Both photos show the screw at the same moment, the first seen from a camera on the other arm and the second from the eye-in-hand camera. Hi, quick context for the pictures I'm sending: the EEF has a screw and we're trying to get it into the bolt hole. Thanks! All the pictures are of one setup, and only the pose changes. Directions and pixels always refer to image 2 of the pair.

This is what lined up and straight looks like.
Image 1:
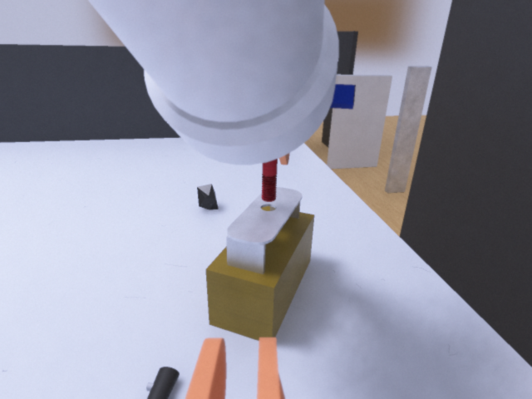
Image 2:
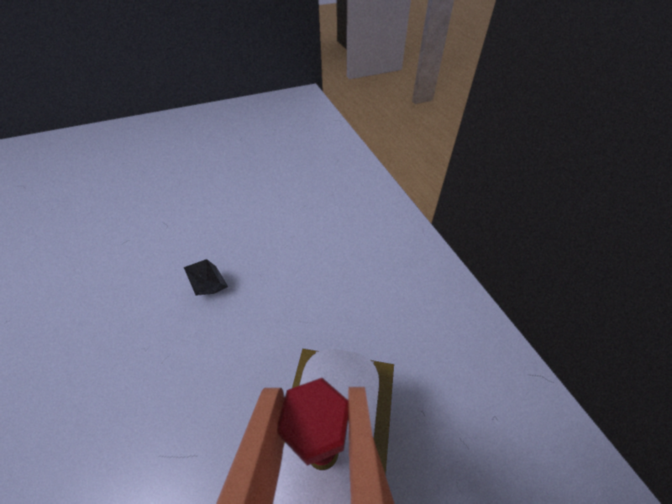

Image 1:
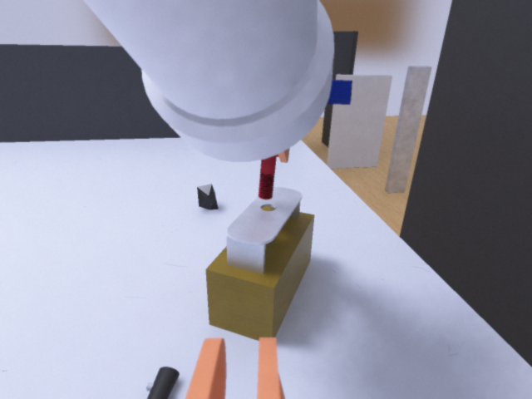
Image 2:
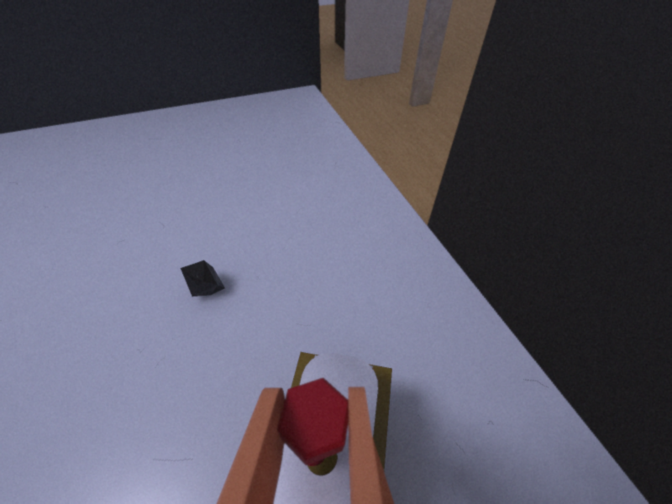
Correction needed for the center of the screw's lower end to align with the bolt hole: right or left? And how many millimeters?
3 mm right
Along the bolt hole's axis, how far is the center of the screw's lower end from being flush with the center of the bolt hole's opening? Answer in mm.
9 mm

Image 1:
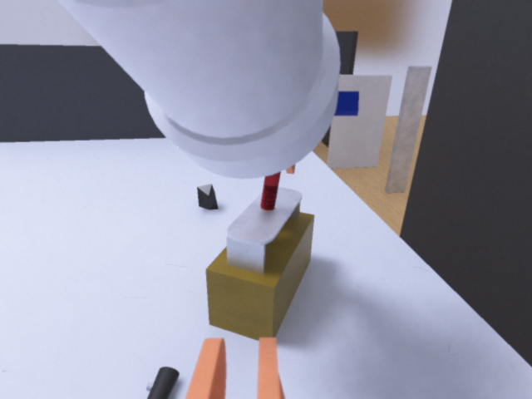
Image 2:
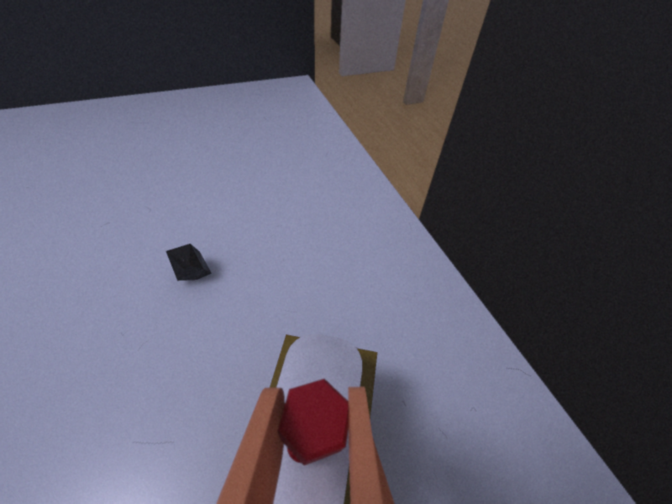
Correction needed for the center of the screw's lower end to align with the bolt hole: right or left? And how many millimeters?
0 mm
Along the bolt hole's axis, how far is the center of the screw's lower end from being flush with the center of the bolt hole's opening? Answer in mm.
2 mm

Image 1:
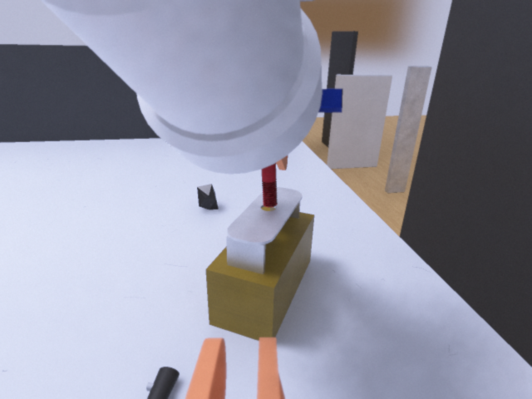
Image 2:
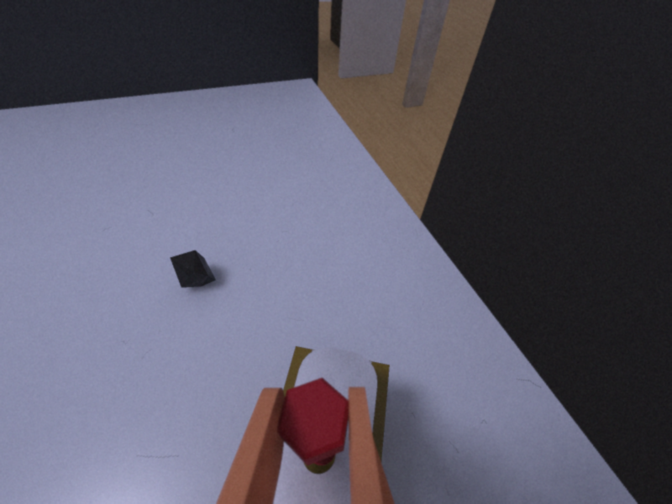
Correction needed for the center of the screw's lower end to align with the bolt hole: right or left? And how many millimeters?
1 mm left
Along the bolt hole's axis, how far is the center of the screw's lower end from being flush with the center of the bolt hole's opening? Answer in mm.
2 mm

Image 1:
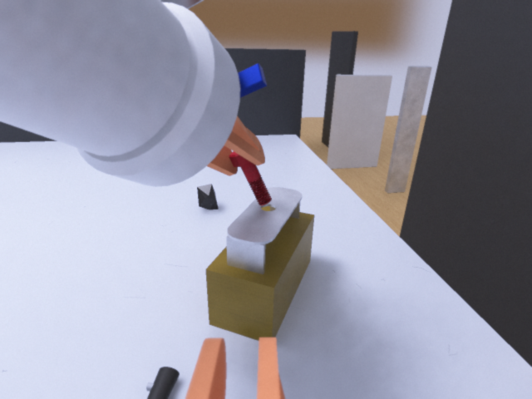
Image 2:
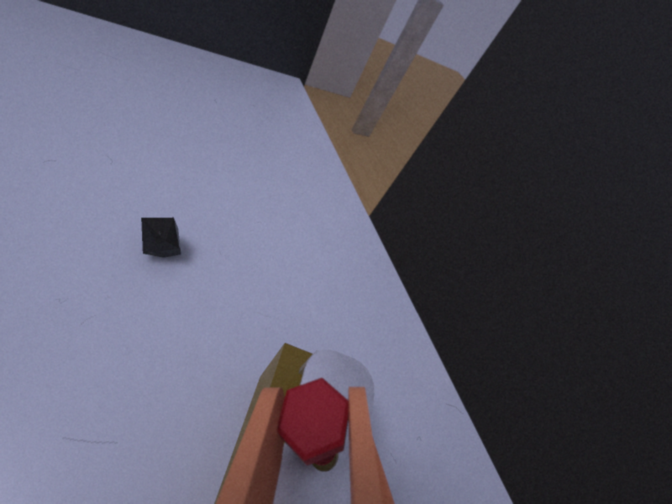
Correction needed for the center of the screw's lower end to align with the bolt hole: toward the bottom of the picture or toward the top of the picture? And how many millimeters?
2 mm down
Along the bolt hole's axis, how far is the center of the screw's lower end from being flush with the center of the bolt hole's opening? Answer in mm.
4 mm

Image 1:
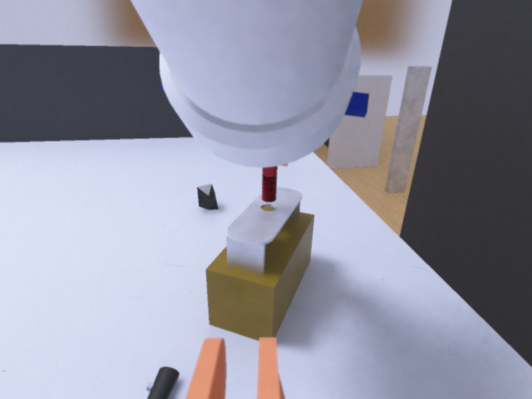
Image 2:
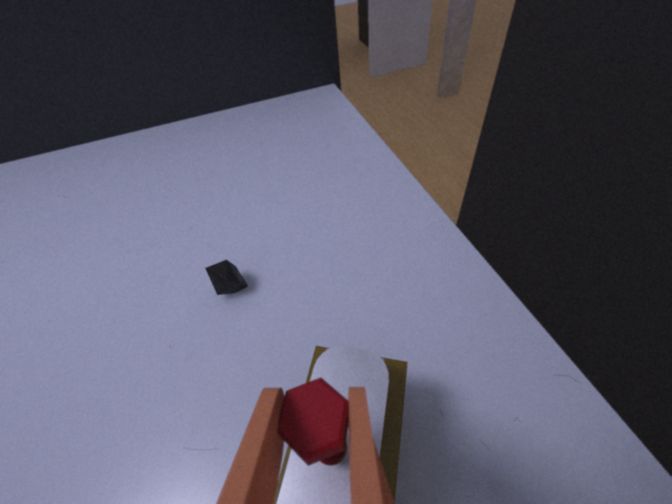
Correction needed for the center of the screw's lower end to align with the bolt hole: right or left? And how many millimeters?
0 mm
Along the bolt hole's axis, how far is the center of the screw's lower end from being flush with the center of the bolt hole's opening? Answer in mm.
8 mm
